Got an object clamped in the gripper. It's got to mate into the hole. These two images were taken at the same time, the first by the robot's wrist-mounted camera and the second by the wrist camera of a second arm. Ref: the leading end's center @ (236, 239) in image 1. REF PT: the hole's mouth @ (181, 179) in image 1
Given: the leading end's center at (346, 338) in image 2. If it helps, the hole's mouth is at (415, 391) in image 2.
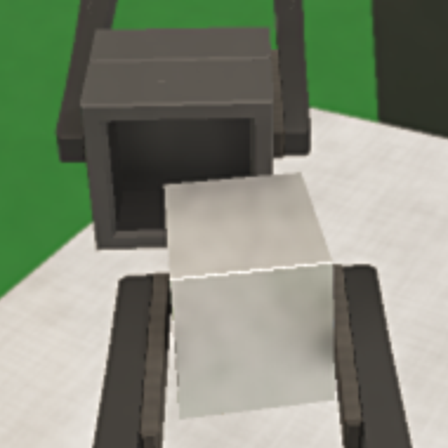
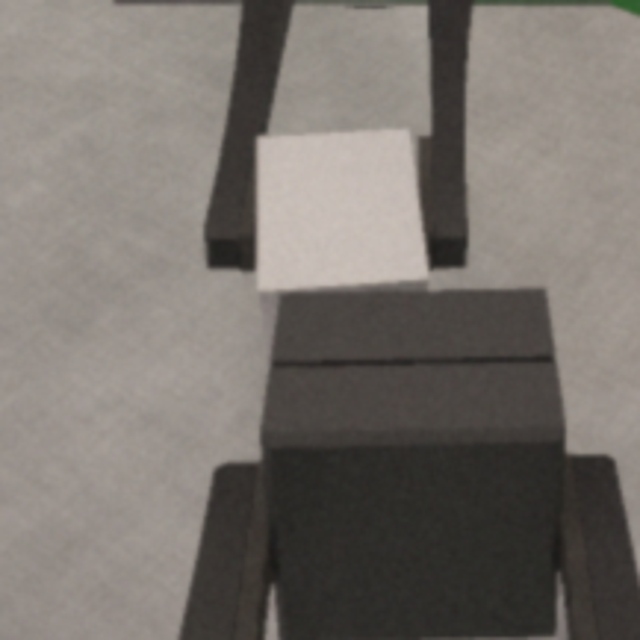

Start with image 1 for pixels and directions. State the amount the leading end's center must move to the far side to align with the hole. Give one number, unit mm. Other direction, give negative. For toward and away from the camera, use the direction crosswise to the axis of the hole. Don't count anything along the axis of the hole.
-1

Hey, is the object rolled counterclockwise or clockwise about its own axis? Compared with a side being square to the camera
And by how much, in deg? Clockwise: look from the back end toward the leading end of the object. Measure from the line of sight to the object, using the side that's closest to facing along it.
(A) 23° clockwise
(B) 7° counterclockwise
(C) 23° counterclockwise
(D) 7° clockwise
D

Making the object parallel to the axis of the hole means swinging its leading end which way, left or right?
Right

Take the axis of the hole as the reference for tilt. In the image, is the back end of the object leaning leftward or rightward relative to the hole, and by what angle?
Rightward, 4°

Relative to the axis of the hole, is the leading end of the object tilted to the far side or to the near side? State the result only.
Far side
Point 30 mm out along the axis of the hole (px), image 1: (172, 317)
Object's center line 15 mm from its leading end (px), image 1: (246, 291)
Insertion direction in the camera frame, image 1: [-0.06, -0.49, 0.87]
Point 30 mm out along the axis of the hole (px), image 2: (415, 246)
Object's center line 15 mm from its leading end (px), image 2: (340, 250)
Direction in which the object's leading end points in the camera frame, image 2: [0.12, 0.65, -0.75]
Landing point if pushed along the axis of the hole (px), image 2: (341, 405)
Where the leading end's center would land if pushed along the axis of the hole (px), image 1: (236, 187)

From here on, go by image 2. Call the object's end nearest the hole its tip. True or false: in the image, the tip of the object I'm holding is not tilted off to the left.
True

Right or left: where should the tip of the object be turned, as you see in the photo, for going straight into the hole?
left
